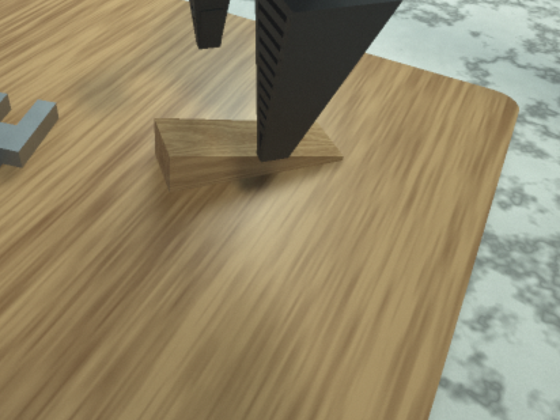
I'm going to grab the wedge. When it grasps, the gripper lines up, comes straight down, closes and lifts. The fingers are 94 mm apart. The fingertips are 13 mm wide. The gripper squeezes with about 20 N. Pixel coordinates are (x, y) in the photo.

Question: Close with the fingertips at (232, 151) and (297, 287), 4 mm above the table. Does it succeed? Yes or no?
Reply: No
